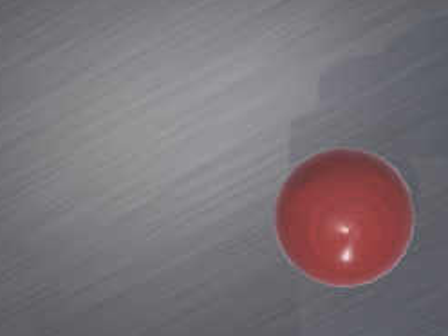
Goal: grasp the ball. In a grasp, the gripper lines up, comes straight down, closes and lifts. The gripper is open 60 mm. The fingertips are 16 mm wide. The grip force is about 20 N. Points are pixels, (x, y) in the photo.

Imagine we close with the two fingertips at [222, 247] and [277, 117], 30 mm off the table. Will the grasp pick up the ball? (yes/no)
no
